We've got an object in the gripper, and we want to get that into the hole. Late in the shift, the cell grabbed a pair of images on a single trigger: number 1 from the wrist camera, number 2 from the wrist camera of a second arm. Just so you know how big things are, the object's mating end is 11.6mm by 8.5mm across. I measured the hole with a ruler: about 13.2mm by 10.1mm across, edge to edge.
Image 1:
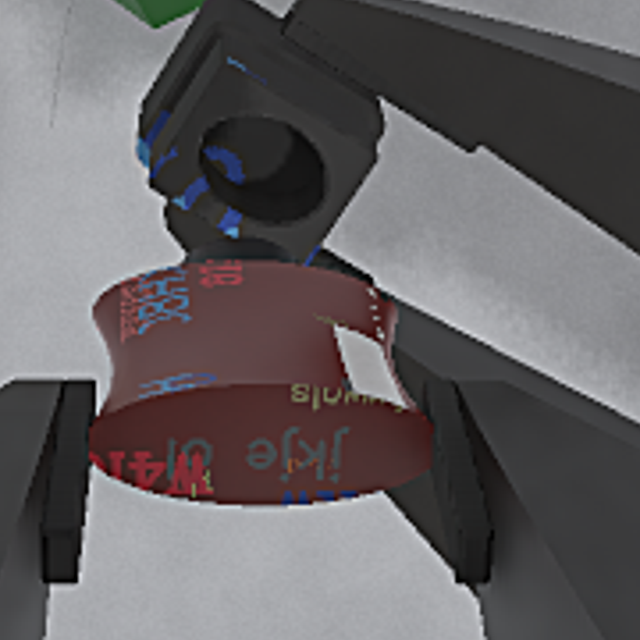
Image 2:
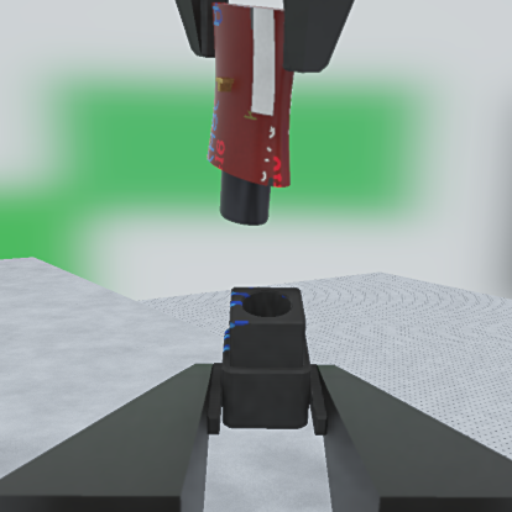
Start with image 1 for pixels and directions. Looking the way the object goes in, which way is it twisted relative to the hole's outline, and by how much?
Counterclockwise, 30°

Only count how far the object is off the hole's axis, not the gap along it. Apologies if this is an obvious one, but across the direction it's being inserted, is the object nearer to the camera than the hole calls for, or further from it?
further

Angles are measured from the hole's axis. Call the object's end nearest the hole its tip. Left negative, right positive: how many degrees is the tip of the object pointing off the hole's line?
-2°

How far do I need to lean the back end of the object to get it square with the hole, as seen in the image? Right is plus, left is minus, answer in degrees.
-2°

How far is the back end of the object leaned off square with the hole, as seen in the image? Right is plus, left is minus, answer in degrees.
2°

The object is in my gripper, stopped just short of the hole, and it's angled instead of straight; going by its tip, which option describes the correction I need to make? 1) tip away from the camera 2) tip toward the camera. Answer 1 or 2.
2

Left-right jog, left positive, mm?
-2.7 mm

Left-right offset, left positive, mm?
2.7 mm
